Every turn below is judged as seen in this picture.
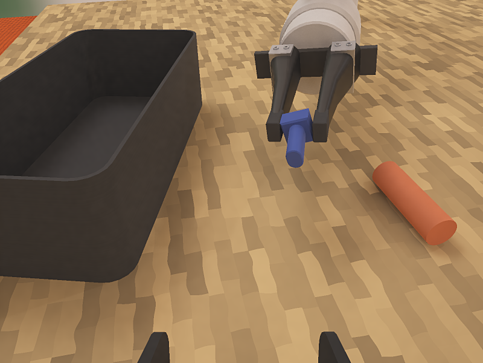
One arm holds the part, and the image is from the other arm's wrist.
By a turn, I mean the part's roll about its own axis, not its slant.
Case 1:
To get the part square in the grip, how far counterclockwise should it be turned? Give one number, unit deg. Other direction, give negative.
-12

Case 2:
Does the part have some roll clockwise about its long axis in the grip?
no
